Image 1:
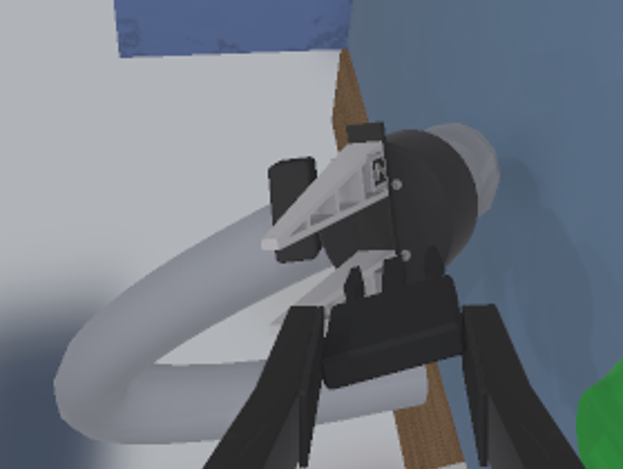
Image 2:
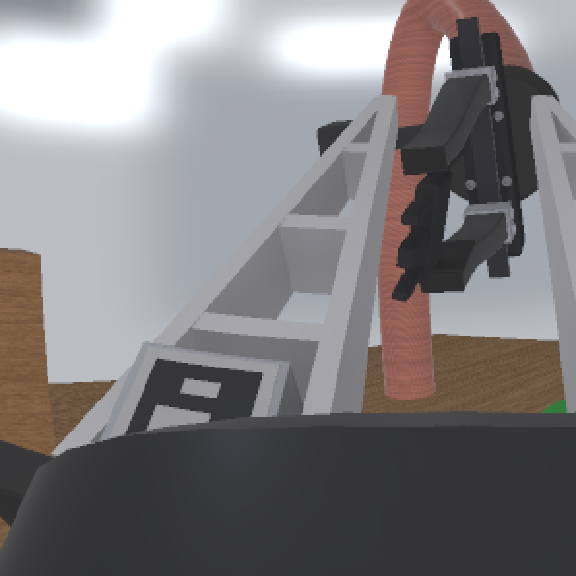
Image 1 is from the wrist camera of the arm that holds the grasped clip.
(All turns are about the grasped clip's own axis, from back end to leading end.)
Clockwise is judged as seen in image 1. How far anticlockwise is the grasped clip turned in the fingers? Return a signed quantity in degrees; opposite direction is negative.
15
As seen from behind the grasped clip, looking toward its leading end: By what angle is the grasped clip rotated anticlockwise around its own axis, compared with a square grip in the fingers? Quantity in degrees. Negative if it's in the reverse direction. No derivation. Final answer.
15
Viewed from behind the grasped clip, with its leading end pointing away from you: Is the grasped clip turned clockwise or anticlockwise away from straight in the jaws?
Anticlockwise
